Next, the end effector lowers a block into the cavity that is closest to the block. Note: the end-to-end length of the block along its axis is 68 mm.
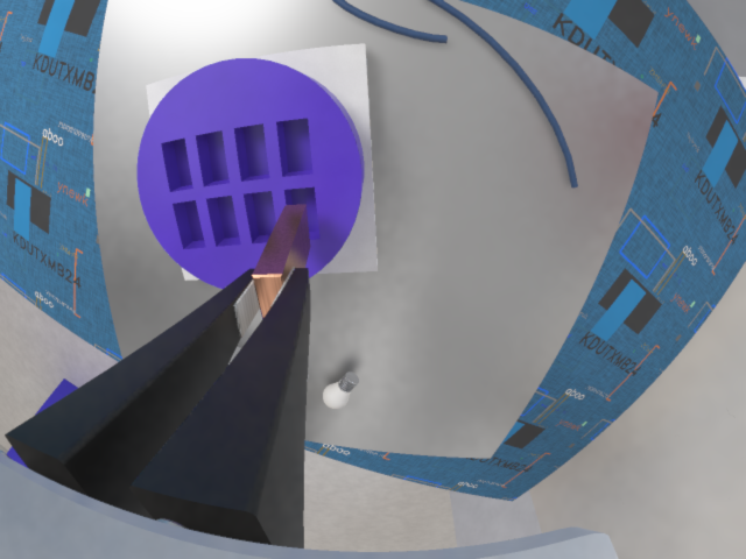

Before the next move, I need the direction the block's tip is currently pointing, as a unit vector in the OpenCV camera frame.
[-0.04, -0.55, 0.83]
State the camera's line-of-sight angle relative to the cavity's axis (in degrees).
20°
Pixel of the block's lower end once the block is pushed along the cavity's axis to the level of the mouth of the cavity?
(302, 218)
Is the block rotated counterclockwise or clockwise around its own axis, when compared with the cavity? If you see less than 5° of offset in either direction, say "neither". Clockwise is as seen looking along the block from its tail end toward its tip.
neither
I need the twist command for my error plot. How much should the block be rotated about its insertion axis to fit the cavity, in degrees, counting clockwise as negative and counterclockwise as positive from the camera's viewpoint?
2°
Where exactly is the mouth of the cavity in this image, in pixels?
(302, 214)
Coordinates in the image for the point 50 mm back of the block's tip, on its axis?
(280, 276)
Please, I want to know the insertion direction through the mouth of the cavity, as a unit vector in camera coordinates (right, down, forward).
[0.01, -0.46, 0.89]
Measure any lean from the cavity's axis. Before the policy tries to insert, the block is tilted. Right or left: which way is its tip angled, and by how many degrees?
Left, 3 degrees
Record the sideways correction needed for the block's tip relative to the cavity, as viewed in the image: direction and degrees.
Right, 3°
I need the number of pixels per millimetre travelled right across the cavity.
1.7
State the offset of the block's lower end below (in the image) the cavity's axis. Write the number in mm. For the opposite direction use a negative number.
2.4
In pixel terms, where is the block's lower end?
(298, 225)
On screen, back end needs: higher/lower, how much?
Higher, 6°
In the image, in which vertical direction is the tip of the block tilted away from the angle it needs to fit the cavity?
Up
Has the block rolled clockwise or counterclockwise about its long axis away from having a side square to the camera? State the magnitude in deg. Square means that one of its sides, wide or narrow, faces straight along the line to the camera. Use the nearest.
Counterclockwise, 24°
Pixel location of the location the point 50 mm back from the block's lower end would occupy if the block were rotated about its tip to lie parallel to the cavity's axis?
(274, 265)
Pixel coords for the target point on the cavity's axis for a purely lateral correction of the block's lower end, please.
(297, 221)
